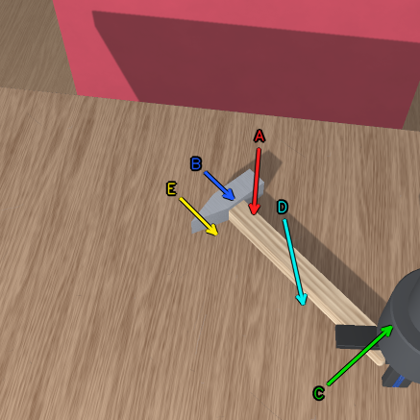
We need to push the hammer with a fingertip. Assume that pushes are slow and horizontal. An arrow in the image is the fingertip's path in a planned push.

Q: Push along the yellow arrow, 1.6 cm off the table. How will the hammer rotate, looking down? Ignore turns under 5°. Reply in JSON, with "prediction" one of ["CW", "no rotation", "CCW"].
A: {"prediction": "CCW"}
